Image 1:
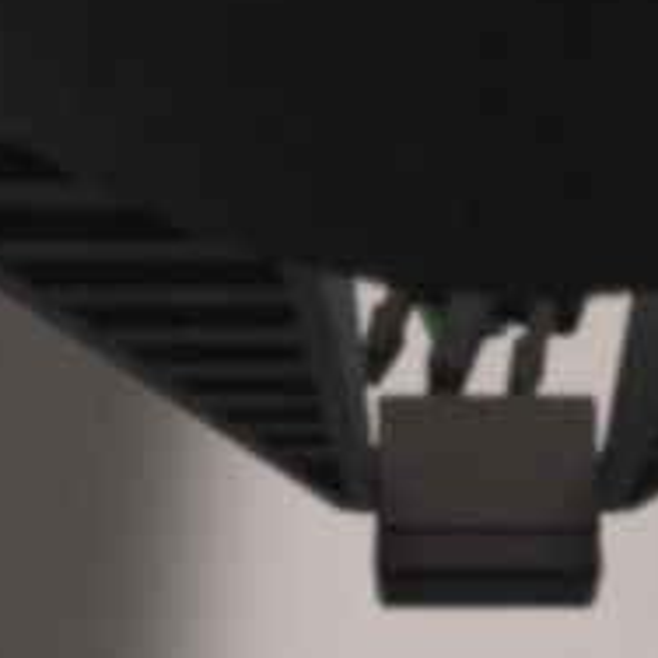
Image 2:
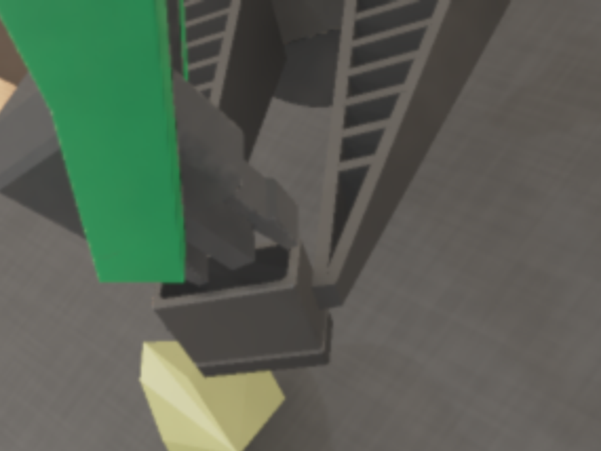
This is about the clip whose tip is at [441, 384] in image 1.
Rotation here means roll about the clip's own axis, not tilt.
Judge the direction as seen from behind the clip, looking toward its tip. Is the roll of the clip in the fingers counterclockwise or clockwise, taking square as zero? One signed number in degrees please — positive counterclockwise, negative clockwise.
-10
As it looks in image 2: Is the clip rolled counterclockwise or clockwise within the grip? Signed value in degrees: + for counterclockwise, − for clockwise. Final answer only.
-10
